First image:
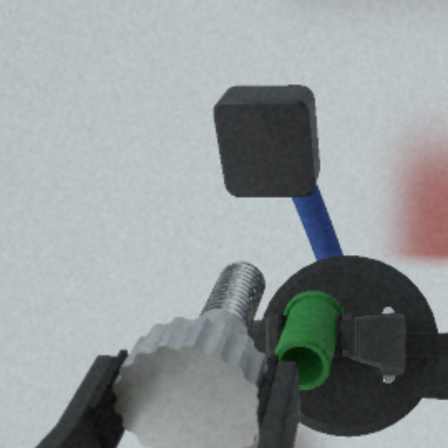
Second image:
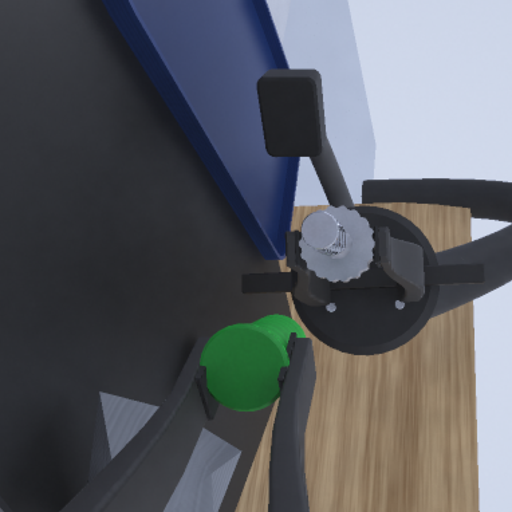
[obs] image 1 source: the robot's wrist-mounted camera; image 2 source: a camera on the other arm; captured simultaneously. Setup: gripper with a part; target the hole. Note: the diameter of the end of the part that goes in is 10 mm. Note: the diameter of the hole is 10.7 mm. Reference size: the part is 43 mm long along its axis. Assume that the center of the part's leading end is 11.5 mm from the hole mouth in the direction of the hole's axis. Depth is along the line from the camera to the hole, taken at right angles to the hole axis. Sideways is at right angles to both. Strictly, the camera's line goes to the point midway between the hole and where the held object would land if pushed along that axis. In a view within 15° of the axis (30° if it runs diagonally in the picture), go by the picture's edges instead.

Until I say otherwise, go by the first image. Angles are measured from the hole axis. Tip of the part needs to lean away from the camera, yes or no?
Yes
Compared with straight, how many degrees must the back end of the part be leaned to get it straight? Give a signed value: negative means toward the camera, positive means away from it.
-5°
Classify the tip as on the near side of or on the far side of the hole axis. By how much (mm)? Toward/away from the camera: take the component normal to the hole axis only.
near side, 21.0 mm
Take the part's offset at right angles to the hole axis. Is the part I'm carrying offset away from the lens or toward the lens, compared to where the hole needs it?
It's offset toward the lens.
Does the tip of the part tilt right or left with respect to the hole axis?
left
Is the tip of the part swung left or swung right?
It's swung left.
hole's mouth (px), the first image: (301, 365)
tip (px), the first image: (243, 281)
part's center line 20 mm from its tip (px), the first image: (221, 331)
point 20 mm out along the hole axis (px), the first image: (288, 411)
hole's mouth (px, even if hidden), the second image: (277, 343)
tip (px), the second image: (319, 230)
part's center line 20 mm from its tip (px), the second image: (330, 238)
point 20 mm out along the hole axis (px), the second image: (295, 330)
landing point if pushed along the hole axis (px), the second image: (311, 228)
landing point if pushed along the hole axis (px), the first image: (254, 261)
